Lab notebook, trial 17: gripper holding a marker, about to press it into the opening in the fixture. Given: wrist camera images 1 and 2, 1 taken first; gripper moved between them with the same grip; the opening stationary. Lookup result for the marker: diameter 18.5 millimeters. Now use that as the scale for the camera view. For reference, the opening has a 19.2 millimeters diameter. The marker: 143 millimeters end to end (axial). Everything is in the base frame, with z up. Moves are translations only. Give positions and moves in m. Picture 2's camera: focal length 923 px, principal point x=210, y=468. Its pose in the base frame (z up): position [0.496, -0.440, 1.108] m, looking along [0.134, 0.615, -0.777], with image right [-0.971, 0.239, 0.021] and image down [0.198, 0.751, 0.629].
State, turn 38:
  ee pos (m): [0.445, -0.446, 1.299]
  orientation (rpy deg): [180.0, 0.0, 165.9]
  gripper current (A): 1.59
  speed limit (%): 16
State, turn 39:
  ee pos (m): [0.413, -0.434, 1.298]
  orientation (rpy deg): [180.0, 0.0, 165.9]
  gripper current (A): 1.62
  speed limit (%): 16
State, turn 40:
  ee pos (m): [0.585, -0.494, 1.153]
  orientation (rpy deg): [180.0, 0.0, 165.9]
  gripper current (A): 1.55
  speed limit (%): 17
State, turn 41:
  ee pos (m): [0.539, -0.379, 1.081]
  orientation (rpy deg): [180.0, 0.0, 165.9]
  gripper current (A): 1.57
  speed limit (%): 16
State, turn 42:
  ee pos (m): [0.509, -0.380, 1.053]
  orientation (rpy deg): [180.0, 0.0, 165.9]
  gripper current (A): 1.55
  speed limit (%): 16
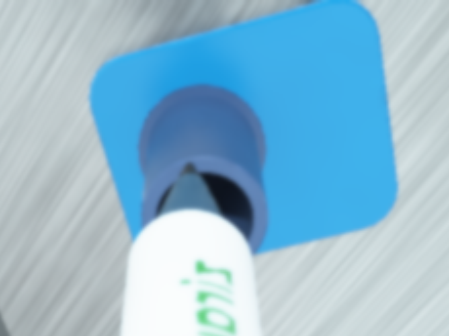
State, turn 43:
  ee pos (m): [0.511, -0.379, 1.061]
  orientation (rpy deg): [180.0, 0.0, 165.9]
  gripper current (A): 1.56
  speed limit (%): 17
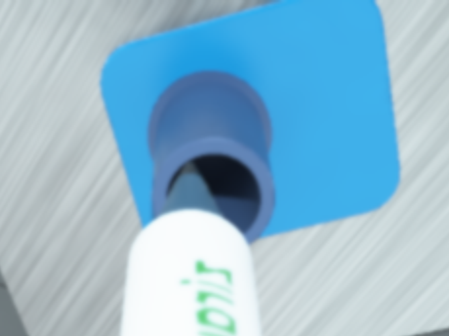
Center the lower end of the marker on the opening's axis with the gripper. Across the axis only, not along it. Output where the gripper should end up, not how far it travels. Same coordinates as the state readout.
[0.509, -0.368, 1.061]
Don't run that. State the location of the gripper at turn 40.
[0.585, -0.494, 1.153]
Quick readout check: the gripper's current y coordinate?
-0.379
